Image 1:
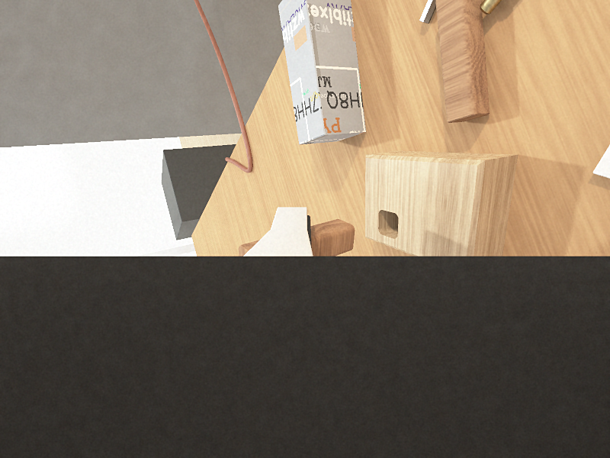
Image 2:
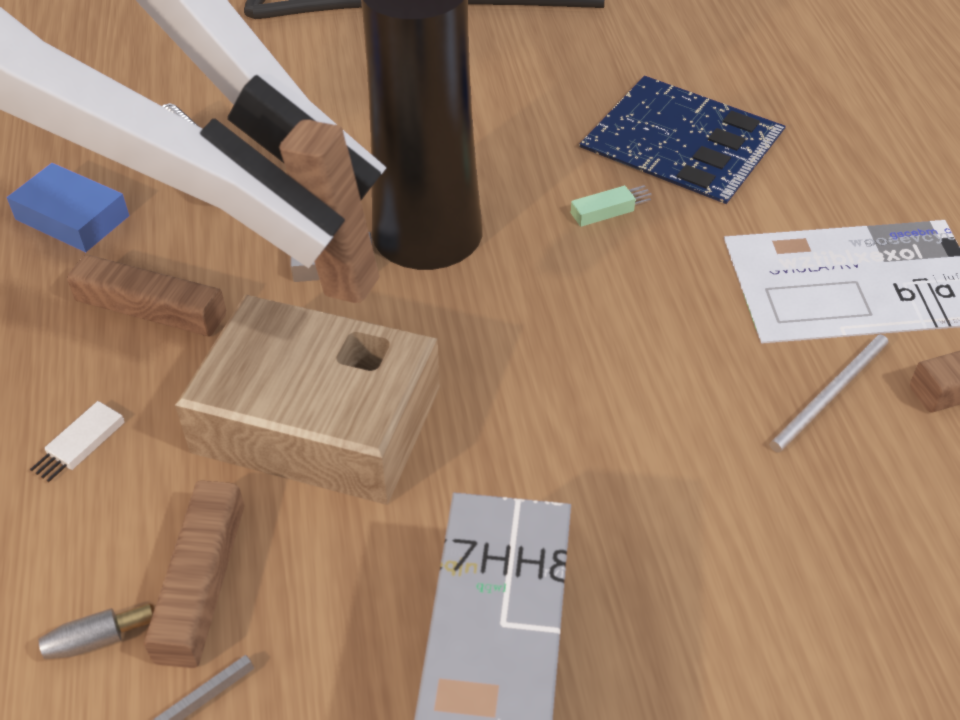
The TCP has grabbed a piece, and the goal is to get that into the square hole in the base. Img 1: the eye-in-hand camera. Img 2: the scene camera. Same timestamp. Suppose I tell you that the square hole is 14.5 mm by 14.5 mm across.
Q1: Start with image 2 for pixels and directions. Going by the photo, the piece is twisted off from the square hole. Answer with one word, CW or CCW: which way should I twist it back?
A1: CCW
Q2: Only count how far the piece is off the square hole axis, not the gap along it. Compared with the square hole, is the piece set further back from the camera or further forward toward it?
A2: Further forward
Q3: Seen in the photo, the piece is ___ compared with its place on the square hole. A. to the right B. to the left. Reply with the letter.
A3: B
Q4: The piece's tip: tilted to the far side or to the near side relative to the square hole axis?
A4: near side
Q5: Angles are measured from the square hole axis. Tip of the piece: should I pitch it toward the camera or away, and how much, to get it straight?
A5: Away, 2°
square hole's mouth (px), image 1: (387, 224)
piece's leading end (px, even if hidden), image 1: (344, 234)
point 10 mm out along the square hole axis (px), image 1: (374, 227)
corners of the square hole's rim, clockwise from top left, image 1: (378, 208), (398, 214), (397, 240), (378, 233)
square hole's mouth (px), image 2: (363, 351)
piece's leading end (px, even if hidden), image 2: (351, 285)
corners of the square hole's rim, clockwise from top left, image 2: (350, 330), (392, 340), (376, 372), (333, 362)
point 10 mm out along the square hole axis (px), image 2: (360, 329)
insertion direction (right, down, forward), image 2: [0.01, 0.66, 0.75]
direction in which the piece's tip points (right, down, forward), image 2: [0.12, 0.67, 0.73]
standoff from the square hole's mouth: 30.3 mm
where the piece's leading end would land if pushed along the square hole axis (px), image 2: (360, 353)
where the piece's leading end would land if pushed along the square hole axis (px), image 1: (388, 222)
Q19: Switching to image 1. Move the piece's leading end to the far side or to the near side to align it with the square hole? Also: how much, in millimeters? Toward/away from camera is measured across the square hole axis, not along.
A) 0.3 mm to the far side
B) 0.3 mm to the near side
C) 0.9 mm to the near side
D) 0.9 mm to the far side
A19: D
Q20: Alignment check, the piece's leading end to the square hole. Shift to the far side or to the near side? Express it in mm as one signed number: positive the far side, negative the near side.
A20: +0.9
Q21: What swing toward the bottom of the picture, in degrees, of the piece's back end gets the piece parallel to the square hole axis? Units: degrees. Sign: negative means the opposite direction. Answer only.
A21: -2
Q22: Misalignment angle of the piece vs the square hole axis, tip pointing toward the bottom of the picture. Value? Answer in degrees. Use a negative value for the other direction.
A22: -2
